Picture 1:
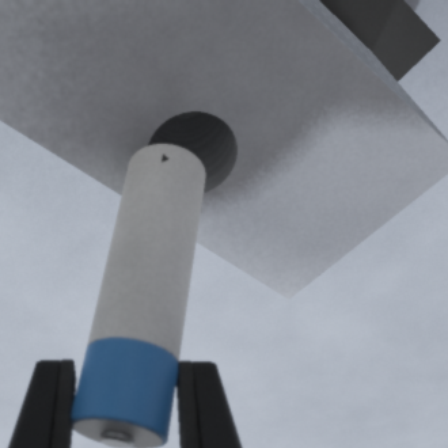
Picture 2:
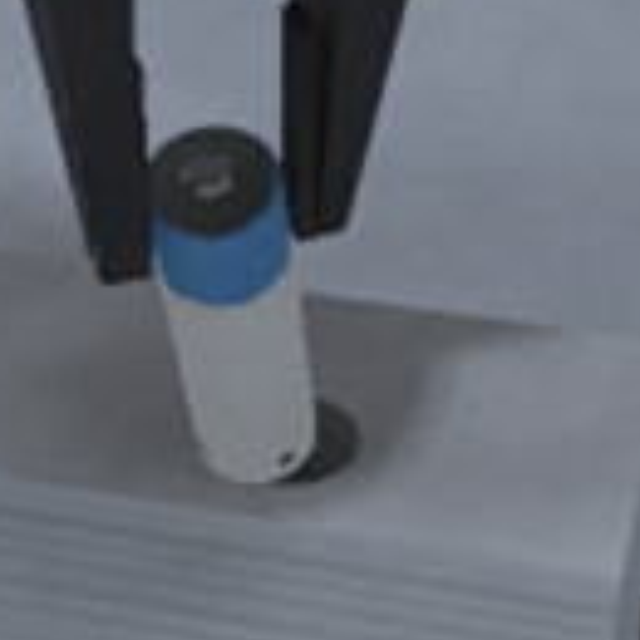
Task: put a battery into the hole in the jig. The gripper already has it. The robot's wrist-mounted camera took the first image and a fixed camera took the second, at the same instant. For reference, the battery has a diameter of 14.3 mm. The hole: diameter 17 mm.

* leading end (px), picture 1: (166, 172)
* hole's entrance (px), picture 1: (191, 156)
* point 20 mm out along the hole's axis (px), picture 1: (201, 217)
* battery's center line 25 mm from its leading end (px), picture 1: (145, 286)
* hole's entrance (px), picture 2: (290, 439)
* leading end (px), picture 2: (256, 432)
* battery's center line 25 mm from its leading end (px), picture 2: (235, 317)
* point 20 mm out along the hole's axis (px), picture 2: (286, 307)
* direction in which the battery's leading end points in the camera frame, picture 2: [0.10, 0.50, 0.86]
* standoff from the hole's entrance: 3.6 mm
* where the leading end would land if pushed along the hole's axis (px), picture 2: (257, 455)
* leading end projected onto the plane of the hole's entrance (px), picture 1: (165, 162)

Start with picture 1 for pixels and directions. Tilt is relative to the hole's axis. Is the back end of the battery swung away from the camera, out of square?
Yes

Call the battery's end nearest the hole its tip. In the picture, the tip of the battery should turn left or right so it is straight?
left

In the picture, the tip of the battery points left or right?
right

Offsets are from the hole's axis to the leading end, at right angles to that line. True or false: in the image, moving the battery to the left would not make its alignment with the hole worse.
False

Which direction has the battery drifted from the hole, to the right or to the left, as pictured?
It has drifted to the left.
